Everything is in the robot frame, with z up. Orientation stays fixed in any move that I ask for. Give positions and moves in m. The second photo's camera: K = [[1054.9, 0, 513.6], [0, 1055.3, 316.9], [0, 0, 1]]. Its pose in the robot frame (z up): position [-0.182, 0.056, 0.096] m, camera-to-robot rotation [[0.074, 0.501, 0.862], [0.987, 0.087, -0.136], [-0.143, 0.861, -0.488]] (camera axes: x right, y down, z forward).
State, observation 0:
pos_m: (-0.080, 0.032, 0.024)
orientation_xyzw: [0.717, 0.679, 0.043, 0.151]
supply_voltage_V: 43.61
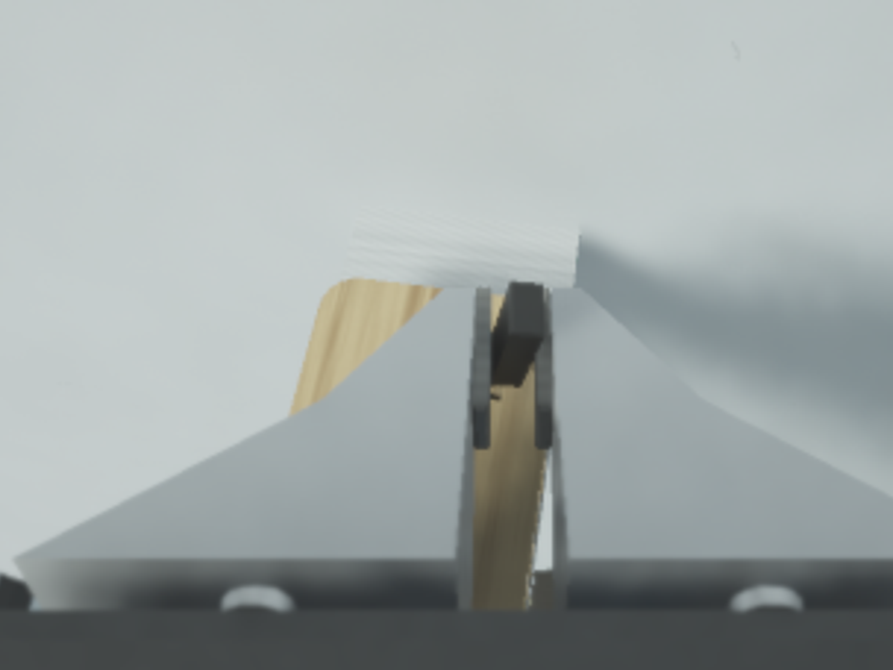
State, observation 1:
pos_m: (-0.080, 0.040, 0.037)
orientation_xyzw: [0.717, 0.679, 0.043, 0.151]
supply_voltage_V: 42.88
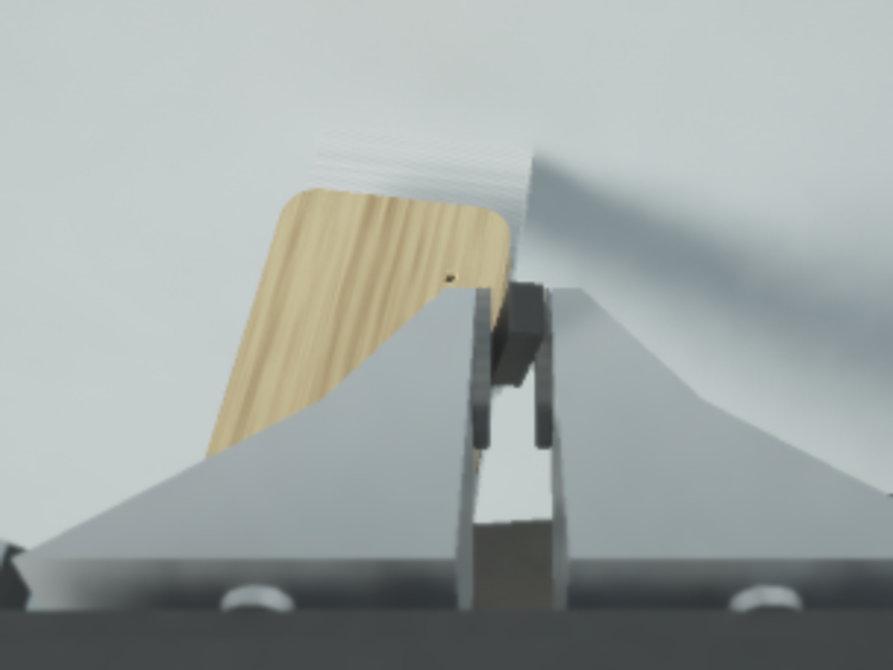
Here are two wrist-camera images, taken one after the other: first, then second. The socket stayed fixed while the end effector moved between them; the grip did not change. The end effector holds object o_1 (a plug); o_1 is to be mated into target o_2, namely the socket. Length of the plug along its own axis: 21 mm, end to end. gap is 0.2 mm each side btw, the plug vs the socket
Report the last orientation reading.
[0.717, 0.679, 0.043, 0.151]
